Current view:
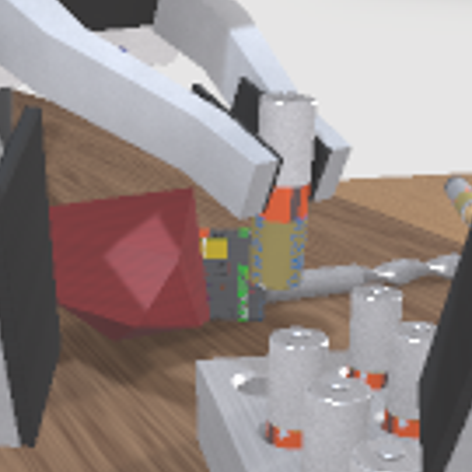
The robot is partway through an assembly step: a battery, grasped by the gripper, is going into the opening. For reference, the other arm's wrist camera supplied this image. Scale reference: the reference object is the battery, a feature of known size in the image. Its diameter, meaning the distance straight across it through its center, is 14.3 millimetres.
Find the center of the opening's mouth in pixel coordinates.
(266, 383)

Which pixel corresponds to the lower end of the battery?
(275, 281)

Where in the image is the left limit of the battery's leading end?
(248, 279)

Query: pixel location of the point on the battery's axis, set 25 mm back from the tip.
(281, 191)

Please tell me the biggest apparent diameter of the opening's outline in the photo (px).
57

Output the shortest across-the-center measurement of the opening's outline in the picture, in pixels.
22

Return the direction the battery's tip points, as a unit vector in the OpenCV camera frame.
[-0.08, 0.87, 0.49]

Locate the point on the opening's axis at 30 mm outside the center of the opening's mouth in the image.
(269, 281)

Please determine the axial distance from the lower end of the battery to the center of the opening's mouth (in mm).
30.2

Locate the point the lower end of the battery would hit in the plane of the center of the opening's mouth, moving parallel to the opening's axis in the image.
(272, 384)

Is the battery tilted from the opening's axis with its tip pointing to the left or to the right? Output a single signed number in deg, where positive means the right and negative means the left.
-2

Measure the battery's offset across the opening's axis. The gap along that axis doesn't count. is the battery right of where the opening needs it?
yes

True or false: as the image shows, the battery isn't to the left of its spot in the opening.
True

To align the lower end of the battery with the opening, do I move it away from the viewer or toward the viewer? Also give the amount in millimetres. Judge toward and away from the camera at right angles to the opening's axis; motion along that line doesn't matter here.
Can't tell exactly from this view: somewhere between 1.0 mm toward and 10.0 mm away. I'd look again from closer, or from another side.
